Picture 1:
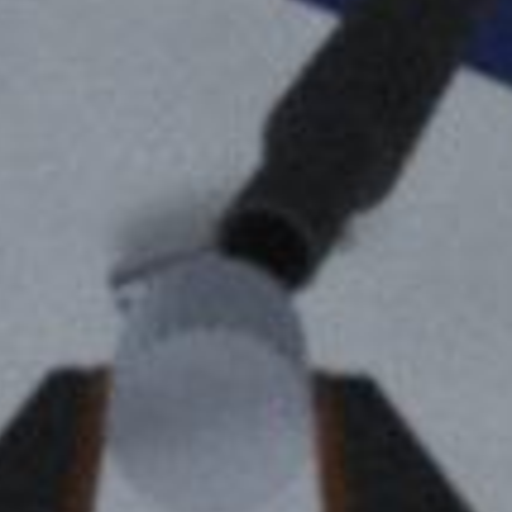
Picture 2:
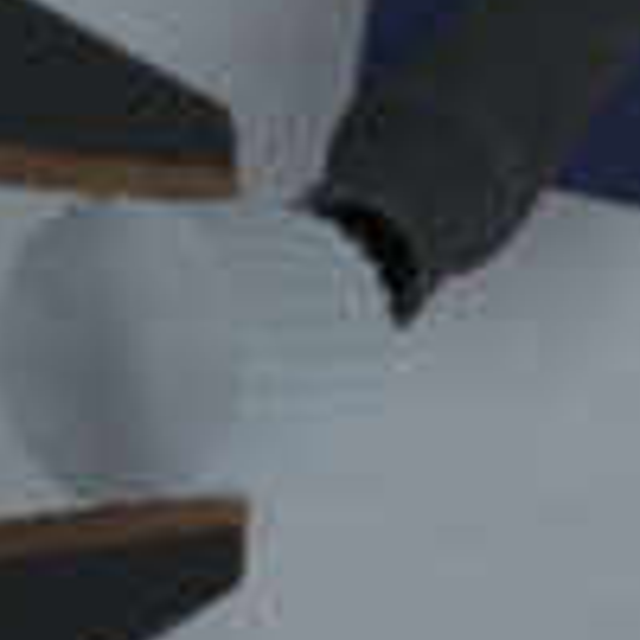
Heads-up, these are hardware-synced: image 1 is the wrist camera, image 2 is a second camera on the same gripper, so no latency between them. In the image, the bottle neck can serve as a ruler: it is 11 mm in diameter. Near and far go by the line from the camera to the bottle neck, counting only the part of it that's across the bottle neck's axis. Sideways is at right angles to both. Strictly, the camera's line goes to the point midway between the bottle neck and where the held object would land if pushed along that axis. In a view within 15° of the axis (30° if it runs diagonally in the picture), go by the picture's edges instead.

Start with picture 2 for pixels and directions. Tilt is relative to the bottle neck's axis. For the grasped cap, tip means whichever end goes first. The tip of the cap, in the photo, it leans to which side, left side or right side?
right
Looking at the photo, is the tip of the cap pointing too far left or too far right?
It's pointing too far right.
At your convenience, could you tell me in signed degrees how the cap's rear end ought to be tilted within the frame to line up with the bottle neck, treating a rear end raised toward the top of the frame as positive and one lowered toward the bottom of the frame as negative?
-17°
